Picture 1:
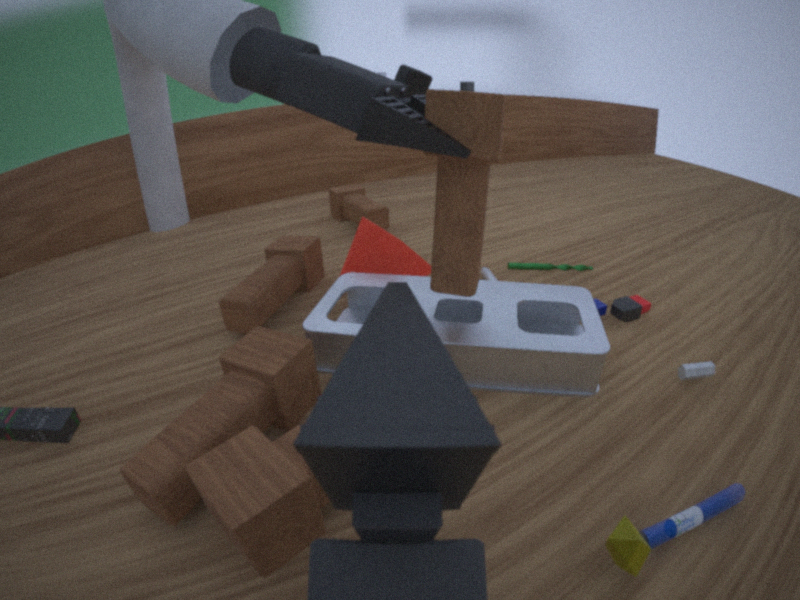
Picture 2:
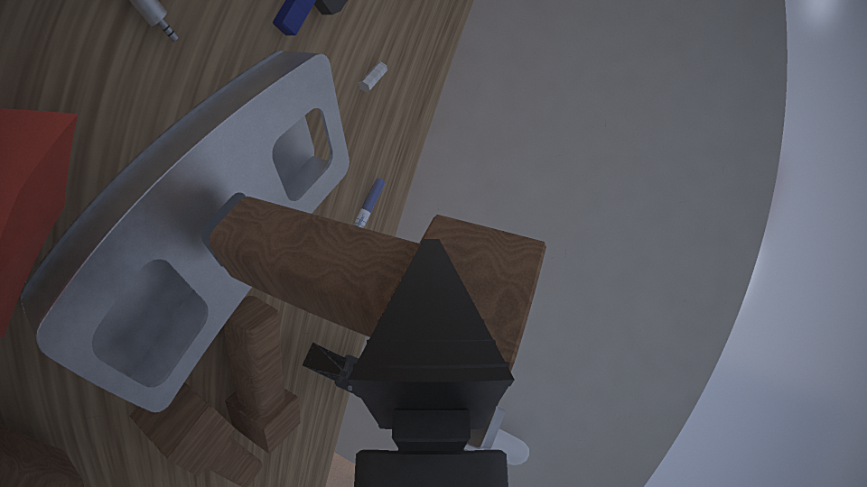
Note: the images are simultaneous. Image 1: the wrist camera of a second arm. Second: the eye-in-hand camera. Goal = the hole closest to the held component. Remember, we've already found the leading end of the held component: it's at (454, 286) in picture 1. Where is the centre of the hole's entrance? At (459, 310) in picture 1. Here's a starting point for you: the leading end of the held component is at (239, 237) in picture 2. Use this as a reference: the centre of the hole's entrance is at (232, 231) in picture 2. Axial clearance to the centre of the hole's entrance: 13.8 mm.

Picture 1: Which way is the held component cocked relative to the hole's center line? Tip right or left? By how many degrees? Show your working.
Tip at (454, 286)
50 mm back along its center line: (461, 212)
If it were straight, that would be at (455, 213)
The difference has a component of 5.4 px right
At about 1.63 px/mm, that's 5.4 / 1.63 = 3.3 mm
Its tail end leans asin(3.3 / 50) = 4° that way, so its tip points left
Final answer: Left, 4°
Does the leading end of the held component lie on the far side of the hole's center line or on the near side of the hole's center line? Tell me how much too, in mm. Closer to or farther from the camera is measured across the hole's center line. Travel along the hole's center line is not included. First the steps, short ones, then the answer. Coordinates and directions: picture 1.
Picture 1: tip at (454, 286), hole at (459, 310)
Picture 2: tip at (239, 237), hole at (232, 231)
Let g be the gap along the axis, d the offset away from picture 1's camera, and s the offset to the right in picture 1
s ≈ -3.2 mm
In picture 1 it looks 15.6 mm out along the axis: 0.87 g + 0.49 d = 15.6
In picture 2 it looks 4.2 mm out along the axis: 0.7 g - 0.68 d + 0.21 s = 4.2
Solving: g = 13.9 mm, d = 7.1 mm
Final answer: Far side, 7.1 mm
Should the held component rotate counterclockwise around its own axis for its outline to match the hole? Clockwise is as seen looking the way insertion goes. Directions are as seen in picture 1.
Yes
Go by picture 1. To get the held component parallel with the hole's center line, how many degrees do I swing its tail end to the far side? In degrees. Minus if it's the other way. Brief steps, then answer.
If it were straight, the held component would be seen about 64° from end-on
It's seen about 67° from end-on
Its tail end leans 67 - 64 = 3° to the far side, so its tip points to the near side
Final answer: -3
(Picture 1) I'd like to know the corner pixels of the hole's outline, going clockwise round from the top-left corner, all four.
(438, 297), (483, 300), (481, 324), (432, 320)
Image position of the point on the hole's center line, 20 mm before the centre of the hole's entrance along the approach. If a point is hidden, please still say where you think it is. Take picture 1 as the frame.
(459, 282)
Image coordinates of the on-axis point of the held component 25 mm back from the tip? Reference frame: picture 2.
(279, 252)
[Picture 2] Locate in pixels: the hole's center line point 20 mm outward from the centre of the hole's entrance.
(259, 244)
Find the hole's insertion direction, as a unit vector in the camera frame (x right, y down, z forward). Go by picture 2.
[-0.90, -0.33, 0.27]
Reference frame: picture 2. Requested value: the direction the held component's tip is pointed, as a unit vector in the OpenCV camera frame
[-0.93, -0.25, 0.28]
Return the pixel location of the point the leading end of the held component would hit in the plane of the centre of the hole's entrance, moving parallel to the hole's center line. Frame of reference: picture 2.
(221, 227)
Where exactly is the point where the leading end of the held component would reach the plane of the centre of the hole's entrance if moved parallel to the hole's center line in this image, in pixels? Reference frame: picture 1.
(454, 304)
